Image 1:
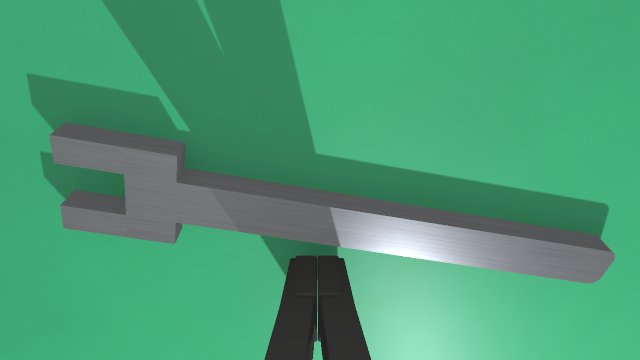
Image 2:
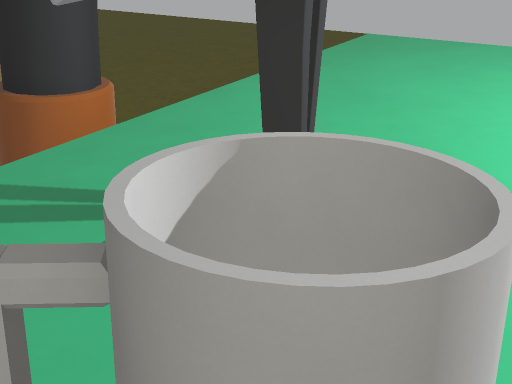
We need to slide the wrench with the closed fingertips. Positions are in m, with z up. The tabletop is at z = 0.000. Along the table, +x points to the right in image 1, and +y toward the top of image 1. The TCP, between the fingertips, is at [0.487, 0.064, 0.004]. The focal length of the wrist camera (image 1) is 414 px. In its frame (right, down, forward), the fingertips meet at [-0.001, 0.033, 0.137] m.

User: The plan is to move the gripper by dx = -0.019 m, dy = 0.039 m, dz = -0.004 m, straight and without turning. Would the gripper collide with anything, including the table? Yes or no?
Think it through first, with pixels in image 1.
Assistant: Path of the gripper's tip: [317, 279] to [249, 169]
Height above the table: 0.004 m to 0.000 m
After 0.009 m, a finger hits the wrench at [324, 243].
Answer: Yes

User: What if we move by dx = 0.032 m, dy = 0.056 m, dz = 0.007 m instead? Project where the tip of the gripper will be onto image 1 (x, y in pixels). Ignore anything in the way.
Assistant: [445, 131]

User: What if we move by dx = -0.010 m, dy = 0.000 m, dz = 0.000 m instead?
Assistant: [285, 279]
